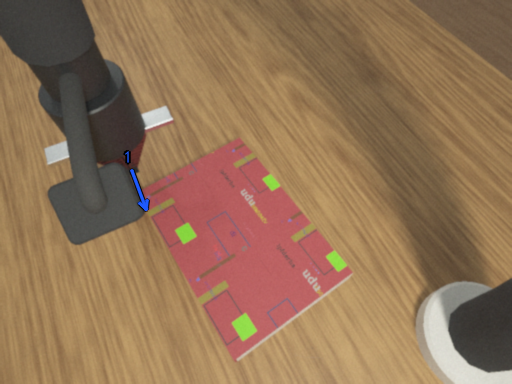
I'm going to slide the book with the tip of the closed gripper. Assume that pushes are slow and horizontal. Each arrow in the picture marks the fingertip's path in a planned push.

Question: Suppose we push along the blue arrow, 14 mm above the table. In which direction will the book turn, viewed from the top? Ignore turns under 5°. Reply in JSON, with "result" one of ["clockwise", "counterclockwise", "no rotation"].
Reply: {"result": "counterclockwise"}
